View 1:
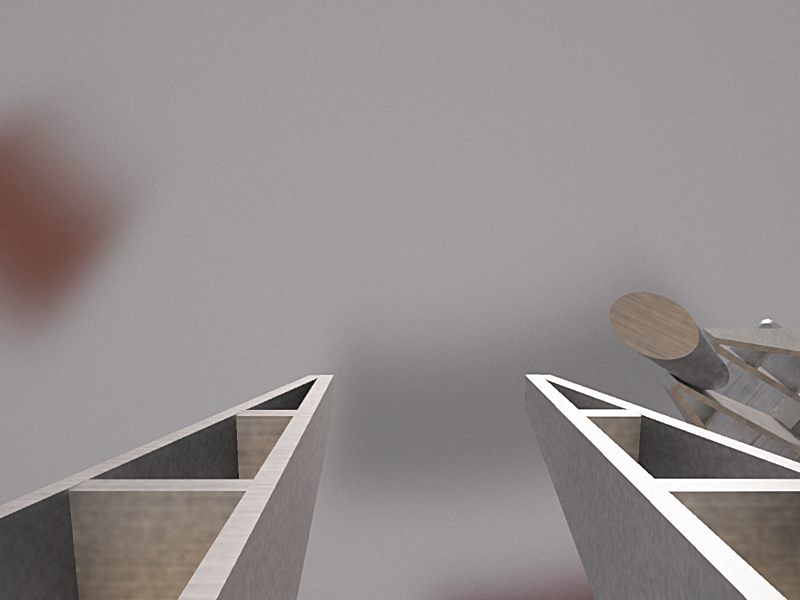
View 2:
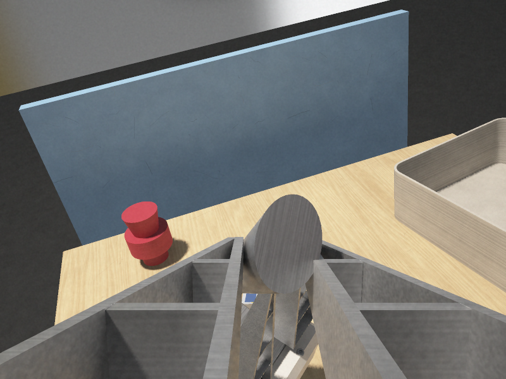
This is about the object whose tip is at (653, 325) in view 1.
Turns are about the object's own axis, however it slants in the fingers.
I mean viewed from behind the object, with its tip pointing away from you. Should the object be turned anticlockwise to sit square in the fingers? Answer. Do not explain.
Yes
